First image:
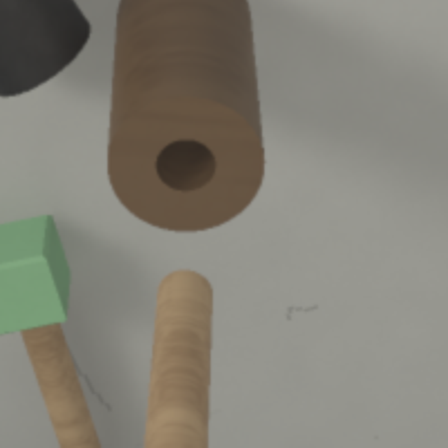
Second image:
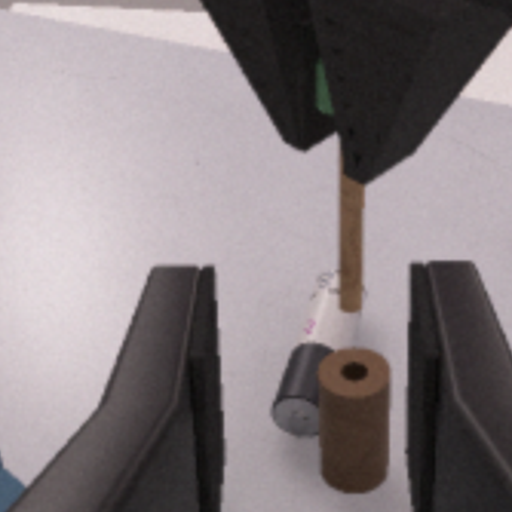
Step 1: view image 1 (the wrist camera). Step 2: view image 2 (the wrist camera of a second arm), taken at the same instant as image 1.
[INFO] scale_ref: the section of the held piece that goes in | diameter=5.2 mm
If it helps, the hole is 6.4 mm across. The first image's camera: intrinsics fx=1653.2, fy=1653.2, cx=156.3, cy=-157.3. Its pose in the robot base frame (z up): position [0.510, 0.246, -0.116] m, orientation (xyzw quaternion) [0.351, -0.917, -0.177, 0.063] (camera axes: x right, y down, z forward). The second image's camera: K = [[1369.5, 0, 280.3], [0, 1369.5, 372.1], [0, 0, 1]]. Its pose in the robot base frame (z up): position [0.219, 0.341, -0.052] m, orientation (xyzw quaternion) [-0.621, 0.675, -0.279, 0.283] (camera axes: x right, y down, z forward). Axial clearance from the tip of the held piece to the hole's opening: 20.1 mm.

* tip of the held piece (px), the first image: (185, 293)
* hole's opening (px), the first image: (185, 165)
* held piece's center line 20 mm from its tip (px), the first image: (177, 431)
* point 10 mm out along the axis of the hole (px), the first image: (186, 220)
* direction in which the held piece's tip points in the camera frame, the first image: [0.05, -0.31, 0.95]
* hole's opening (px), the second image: (354, 371)
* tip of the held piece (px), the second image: (350, 306)
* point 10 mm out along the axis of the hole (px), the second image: (354, 338)
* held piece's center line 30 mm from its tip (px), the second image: (351, 187)
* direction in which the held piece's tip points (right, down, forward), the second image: [0.02, 0.78, 0.63]
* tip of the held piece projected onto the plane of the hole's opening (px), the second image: (350, 373)
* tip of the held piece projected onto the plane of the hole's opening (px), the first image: (183, 175)

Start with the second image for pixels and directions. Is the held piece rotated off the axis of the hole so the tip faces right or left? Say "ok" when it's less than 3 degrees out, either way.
ok

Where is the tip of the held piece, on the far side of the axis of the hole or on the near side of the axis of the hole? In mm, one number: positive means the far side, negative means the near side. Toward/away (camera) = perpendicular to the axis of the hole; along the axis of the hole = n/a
-0.7

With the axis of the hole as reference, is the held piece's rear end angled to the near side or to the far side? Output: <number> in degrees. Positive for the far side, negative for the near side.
4.2

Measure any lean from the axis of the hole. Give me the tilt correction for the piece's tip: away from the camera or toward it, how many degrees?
Away from the camera, 4.2°
